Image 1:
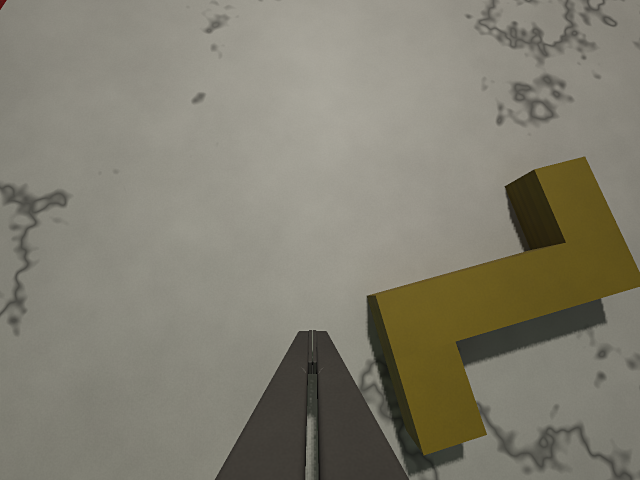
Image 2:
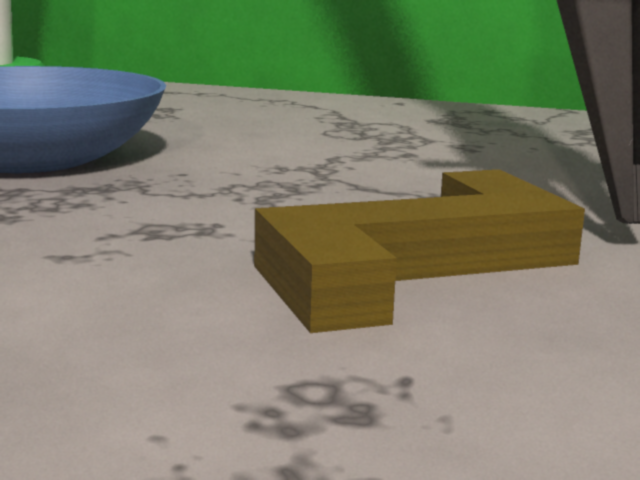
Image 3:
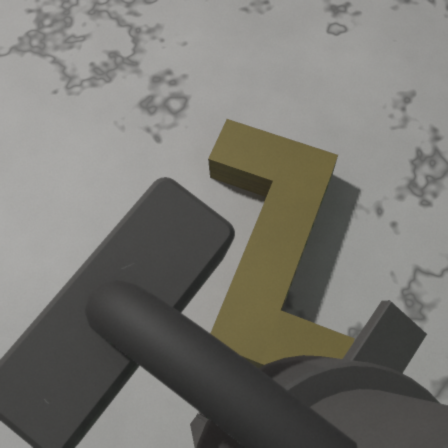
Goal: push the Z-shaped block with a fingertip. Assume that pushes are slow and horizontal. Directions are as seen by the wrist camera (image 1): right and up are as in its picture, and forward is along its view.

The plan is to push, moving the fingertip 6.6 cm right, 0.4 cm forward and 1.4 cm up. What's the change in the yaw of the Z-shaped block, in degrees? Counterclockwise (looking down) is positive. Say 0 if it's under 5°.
0
